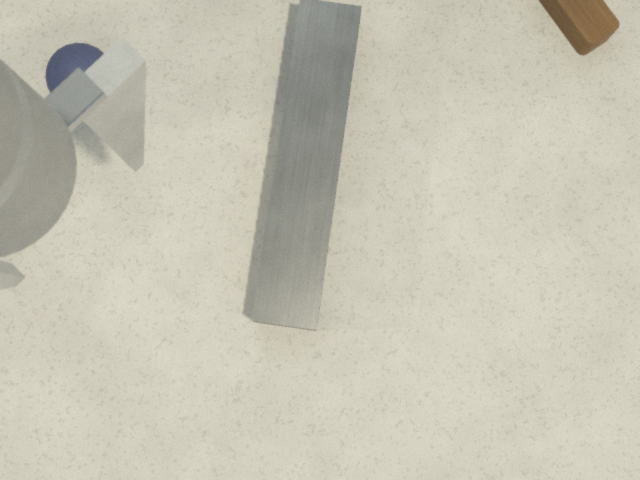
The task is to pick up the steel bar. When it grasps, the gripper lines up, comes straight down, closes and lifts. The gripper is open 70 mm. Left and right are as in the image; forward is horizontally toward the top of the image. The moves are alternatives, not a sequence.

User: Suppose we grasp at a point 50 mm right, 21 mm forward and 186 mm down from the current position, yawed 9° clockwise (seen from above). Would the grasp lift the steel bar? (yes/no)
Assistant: no

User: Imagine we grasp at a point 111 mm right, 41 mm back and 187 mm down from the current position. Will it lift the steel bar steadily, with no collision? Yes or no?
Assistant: No
